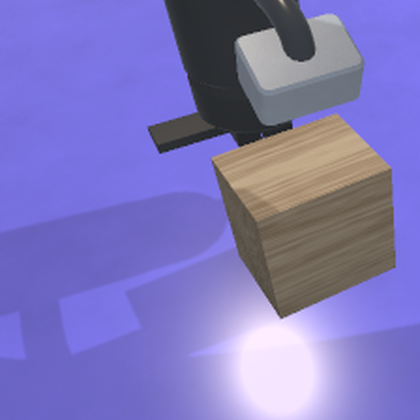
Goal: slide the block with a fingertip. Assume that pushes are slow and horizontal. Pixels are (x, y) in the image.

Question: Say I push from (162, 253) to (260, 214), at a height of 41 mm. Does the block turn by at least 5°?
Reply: Yes
